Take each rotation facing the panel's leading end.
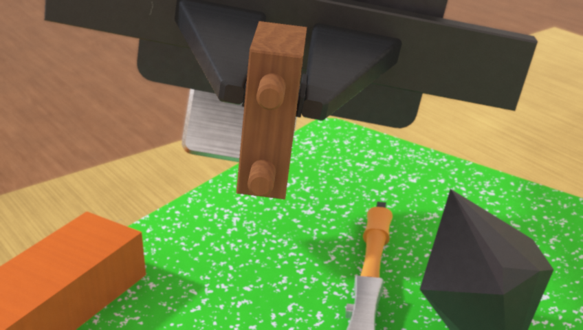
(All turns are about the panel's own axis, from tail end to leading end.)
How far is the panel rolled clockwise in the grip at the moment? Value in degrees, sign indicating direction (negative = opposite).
-4
